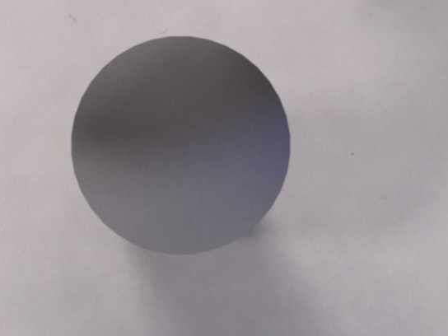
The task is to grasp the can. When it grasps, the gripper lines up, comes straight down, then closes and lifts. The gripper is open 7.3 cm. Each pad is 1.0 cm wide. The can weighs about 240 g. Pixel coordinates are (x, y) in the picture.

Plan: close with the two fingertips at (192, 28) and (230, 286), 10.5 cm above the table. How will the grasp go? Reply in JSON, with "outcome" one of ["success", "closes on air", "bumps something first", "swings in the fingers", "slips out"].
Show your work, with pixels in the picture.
Way in: clear.
The fingers overlap it by 2.9 cm from their tips.
Width at the pads: 5.1 cm
Once gripped, the pads press on it about 10° from head-on.
Weight: about 240 g
Center of mass: (173, 162), 1.0 cm horizontally from the middle of where it's gripped
The pads can hold that.
Answer: {"outcome": "success"}
